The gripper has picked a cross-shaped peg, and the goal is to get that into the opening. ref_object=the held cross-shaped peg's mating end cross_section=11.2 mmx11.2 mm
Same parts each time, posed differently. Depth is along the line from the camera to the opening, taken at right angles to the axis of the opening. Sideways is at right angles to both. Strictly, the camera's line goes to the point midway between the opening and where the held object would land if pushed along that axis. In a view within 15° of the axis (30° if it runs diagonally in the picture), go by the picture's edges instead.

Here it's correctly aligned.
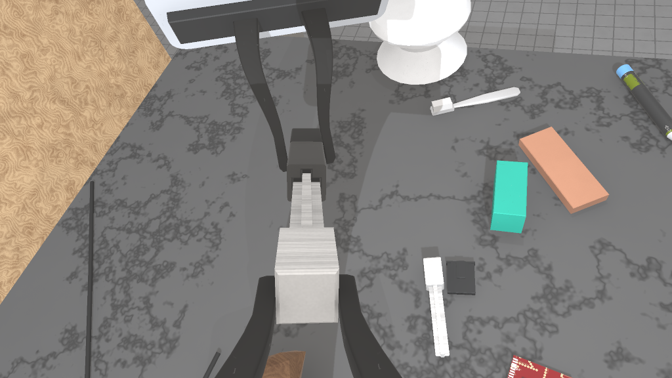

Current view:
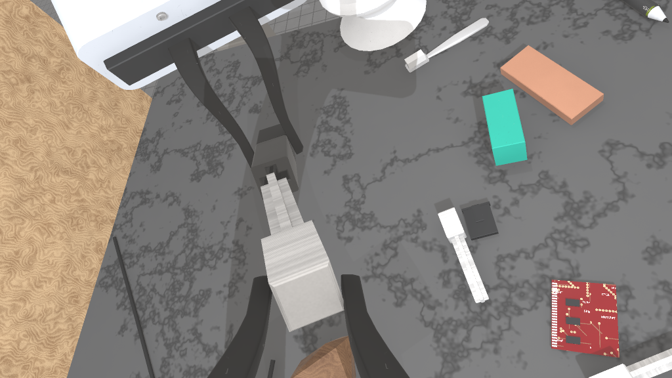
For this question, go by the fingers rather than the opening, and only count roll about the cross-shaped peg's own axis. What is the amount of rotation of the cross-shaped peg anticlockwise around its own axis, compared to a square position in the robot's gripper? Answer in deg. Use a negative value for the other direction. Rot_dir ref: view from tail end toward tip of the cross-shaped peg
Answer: 18
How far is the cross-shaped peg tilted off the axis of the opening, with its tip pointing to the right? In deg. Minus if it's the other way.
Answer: -7

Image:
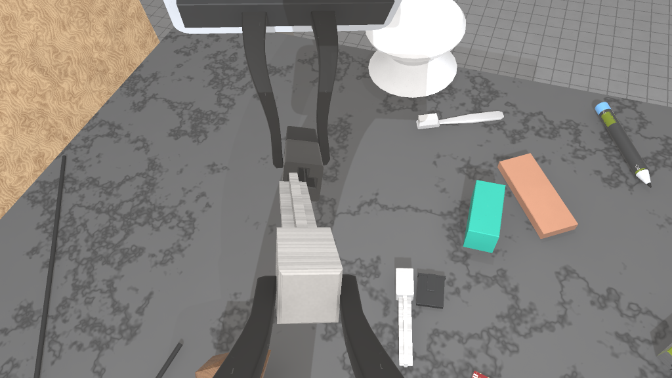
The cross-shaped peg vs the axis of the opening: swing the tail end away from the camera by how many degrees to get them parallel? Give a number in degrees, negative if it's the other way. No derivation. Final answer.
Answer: 0
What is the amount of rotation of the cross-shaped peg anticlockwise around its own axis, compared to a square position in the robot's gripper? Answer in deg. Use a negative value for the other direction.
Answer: -3
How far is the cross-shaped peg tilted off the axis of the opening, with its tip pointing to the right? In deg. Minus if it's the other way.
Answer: -3

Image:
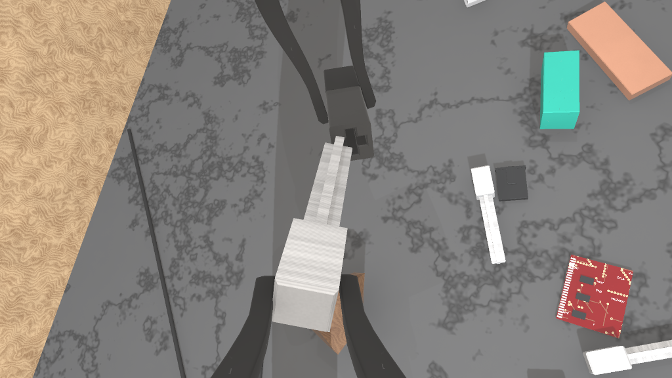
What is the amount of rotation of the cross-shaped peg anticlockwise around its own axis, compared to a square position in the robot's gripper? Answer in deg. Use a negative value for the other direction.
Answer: -7
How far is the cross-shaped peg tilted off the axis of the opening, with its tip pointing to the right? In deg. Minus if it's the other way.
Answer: 9

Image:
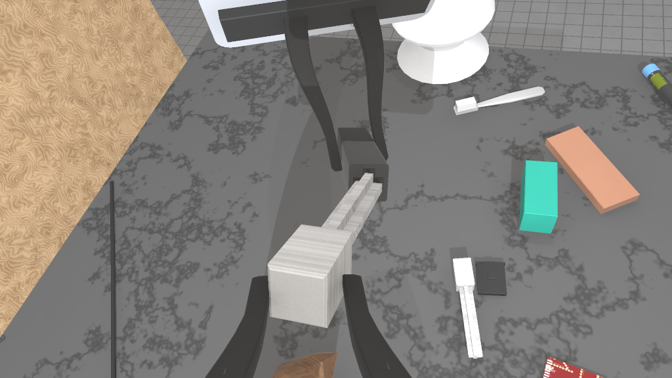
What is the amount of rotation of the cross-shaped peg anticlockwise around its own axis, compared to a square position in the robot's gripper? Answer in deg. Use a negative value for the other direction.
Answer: 0
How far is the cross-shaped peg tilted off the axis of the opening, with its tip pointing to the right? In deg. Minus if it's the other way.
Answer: 19

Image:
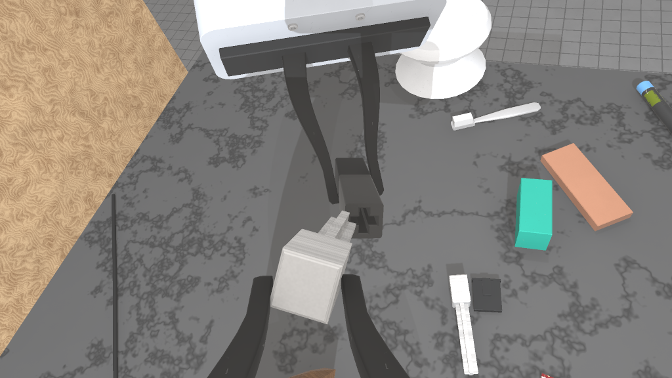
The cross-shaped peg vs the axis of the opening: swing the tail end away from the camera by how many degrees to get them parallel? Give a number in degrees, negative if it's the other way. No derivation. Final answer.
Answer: 16
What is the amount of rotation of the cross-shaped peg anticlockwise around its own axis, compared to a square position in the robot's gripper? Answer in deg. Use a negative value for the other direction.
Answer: -15
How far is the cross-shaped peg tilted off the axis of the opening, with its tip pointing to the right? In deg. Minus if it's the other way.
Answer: 7

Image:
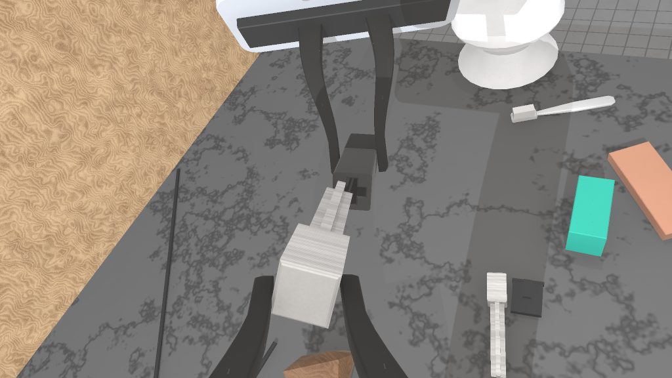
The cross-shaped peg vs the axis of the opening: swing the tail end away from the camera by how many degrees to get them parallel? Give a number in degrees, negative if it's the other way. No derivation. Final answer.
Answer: 3
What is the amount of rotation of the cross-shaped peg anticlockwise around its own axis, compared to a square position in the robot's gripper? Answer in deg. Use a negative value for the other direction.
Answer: -12
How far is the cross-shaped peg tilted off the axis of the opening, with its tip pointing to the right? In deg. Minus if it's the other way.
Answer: 0

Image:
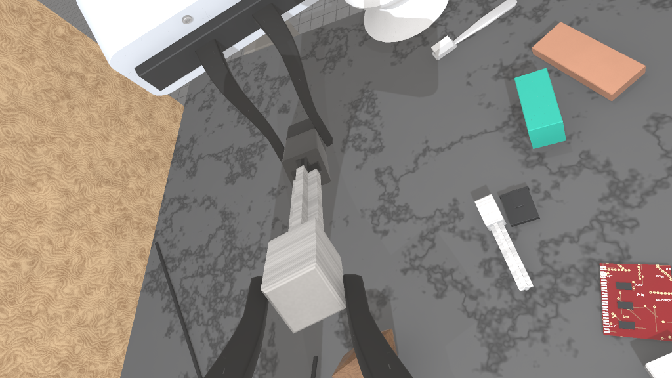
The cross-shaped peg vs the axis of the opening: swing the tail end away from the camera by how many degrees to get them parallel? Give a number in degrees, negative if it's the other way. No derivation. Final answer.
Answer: -3
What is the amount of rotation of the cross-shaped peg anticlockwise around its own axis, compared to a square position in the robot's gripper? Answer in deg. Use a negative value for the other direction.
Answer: 30
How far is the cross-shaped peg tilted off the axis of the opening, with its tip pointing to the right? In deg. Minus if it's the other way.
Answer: 1
